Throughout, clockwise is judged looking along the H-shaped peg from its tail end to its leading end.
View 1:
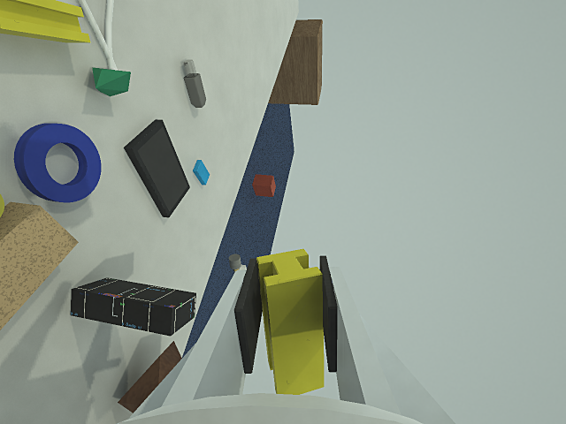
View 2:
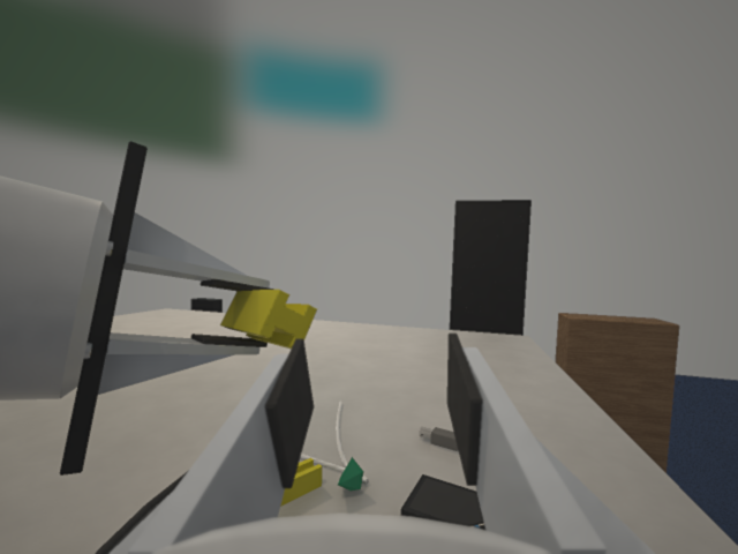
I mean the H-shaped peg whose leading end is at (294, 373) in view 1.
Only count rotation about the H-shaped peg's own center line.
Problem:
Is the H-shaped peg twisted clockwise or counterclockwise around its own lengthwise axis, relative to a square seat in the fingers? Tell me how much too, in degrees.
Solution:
17° counterclockwise

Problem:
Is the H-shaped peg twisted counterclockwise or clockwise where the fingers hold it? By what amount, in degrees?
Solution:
17° counterclockwise
